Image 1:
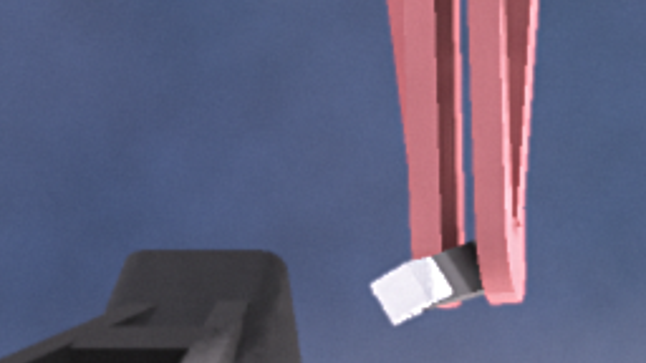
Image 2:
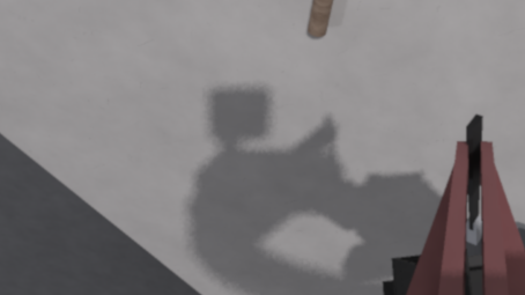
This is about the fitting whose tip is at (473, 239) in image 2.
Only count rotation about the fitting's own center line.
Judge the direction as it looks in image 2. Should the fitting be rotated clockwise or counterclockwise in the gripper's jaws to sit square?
counterclockwise
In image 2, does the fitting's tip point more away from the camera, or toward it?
away
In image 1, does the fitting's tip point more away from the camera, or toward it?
toward
